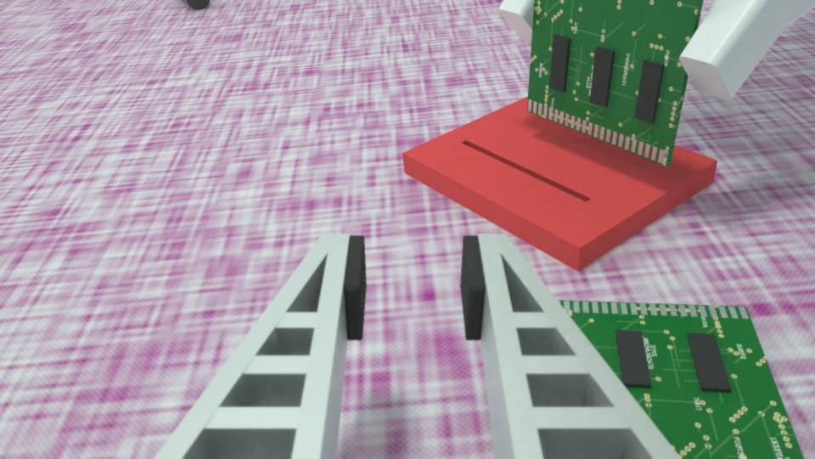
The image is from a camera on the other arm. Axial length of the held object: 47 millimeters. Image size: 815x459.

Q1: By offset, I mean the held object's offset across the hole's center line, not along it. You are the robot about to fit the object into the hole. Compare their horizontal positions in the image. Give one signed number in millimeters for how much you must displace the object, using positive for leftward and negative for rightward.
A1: +18.9 mm

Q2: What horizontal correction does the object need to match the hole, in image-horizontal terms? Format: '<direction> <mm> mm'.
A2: left 18.9 mm

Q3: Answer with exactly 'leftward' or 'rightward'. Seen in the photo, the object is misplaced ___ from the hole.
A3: rightward

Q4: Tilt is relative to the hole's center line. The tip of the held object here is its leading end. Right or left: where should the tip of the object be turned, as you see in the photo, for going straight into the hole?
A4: right

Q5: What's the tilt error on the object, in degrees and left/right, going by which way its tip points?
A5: 3° left

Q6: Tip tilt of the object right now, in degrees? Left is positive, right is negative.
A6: +3°

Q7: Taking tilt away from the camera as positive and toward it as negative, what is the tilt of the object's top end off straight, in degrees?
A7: +3°

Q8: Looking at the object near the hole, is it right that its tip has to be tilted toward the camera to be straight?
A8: No
